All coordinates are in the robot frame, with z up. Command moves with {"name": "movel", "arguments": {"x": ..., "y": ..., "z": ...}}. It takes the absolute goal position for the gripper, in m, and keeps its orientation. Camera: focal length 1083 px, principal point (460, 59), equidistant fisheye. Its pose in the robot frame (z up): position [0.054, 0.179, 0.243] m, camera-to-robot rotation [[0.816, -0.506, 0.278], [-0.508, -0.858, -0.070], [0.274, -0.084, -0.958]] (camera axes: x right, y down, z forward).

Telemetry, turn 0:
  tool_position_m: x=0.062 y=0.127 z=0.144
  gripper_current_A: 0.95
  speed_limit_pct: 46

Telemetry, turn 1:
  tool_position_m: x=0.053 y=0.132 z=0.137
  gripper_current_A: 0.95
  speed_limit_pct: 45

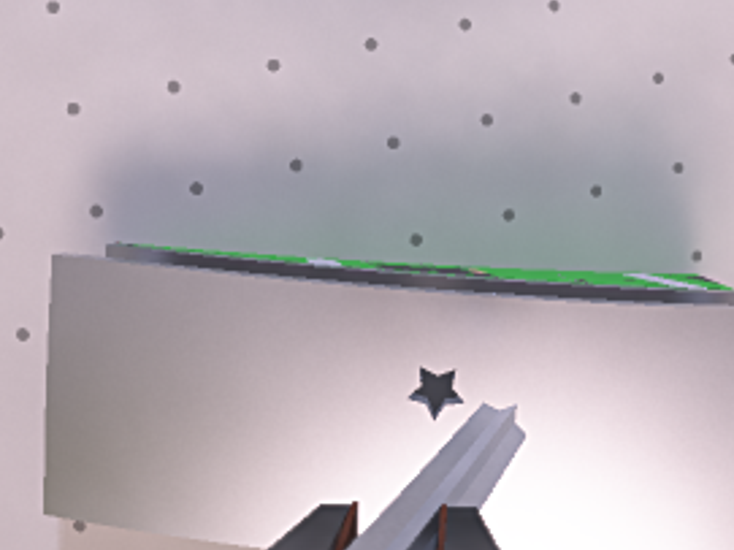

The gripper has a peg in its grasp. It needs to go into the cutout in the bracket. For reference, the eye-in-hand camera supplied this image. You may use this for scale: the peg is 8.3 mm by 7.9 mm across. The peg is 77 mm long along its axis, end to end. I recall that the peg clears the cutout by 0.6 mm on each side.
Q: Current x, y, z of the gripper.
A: x=0.053 y=0.132 z=0.137
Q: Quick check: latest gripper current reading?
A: 0.95 A
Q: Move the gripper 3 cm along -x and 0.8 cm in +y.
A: {"name": "movel", "arguments": {"x": 0.023, "y": 0.140, "z": 0.137}}
